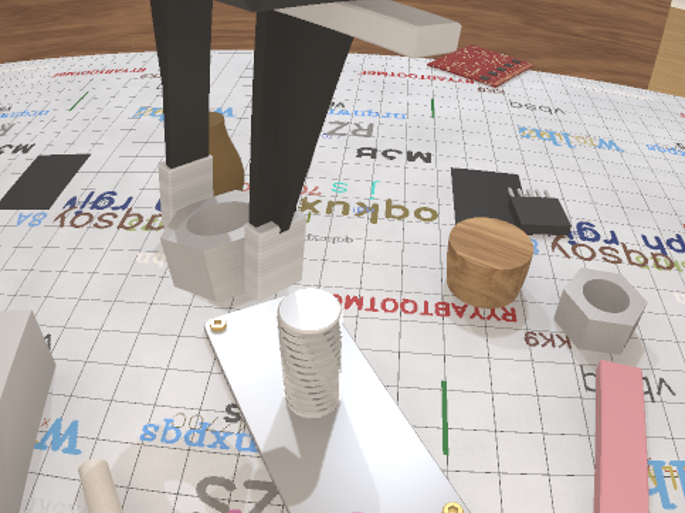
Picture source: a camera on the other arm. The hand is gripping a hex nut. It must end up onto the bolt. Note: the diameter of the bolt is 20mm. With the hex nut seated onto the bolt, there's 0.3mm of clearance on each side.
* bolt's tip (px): (309, 308)
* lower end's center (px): (232, 267)
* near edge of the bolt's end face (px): (312, 330)
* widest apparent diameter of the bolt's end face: 61 px
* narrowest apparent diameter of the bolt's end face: 41 px
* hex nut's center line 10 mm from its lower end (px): (225, 238)
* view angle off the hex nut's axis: 60°
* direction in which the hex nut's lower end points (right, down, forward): [0.06, 0.77, 0.63]
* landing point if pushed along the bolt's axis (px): (234, 287)

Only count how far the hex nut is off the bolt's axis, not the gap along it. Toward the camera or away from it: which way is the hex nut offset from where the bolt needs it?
Away

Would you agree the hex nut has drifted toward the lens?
No

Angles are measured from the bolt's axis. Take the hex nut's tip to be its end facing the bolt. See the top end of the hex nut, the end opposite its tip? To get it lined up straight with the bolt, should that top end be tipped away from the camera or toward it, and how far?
Toward the camera, 8 degrees.

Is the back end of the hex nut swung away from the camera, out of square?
Yes

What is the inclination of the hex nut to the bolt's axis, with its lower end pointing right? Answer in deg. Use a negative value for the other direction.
+6

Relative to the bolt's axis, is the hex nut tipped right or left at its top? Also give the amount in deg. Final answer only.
6° left
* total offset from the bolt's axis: 25.5 mm
